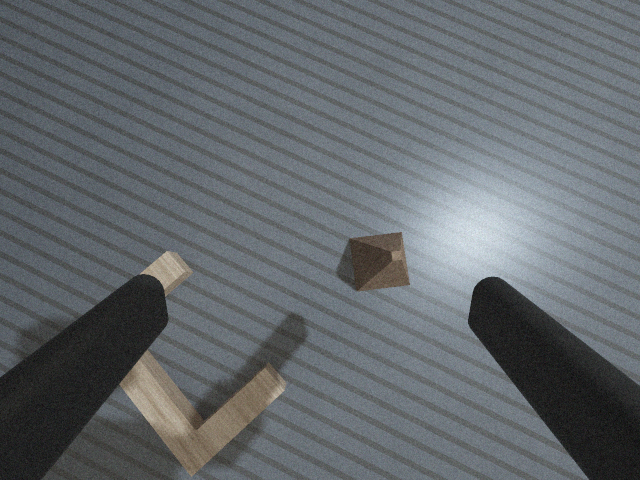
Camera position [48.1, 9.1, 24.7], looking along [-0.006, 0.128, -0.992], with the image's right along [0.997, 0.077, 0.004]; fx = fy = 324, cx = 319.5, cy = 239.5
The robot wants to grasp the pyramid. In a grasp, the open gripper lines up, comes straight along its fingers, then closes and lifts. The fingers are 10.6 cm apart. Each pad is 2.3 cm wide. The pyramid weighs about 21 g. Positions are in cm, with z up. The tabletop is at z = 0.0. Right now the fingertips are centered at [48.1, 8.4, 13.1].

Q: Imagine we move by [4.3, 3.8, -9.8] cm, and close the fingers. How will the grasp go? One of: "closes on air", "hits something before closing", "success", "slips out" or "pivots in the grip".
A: success

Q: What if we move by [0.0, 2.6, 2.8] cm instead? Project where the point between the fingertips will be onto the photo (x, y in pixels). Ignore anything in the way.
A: [325, 212]

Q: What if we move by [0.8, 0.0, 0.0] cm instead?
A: [342, 304]

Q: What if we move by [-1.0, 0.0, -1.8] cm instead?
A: [294, 297]

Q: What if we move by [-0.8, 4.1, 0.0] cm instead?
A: [306, 189]

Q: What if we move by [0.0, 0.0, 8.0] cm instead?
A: [318, 348]

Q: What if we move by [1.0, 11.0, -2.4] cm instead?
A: [358, 64]
